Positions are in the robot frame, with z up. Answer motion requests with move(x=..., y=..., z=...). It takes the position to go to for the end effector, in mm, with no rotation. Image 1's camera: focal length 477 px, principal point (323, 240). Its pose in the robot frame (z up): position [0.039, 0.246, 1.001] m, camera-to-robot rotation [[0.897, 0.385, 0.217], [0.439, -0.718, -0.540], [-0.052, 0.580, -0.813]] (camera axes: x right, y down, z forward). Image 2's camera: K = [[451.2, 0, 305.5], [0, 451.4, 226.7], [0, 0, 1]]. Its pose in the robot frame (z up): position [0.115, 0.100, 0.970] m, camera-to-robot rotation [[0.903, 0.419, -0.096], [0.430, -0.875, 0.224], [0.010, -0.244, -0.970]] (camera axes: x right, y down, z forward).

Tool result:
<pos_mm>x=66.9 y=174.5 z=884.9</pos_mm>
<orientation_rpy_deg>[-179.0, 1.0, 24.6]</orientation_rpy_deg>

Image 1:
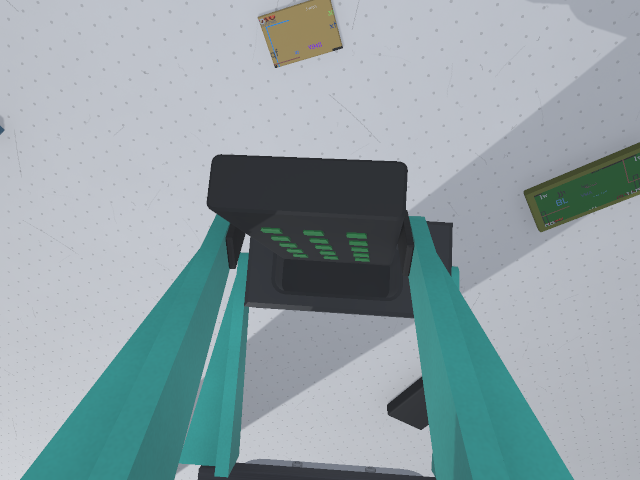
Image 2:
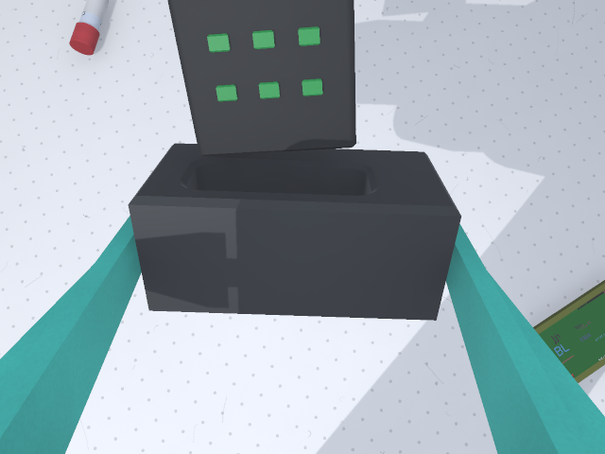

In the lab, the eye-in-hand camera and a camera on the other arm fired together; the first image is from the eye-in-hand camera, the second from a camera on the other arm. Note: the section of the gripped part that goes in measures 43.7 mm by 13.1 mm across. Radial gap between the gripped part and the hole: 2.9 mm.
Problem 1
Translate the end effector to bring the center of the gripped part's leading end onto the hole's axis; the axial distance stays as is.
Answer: move(x=70.4, y=169.0, z=891.3)
